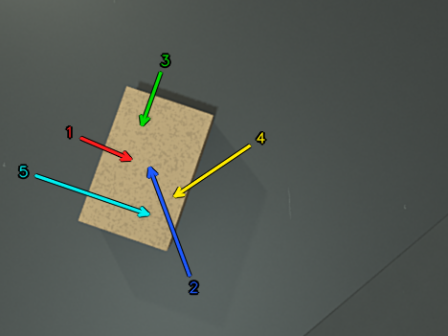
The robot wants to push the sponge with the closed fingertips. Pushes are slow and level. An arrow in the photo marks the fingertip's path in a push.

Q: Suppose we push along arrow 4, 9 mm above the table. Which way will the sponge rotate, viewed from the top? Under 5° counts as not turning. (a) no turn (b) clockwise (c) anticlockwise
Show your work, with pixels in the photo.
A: The push goes from (249, 145) to (175, 195).
In the photo, it goes mostly left.
The center of mass is at (150, 168).
The push's line passes below the center of mass.
Pushing left, below the center of mass, turns it clockwise.
Answer: b
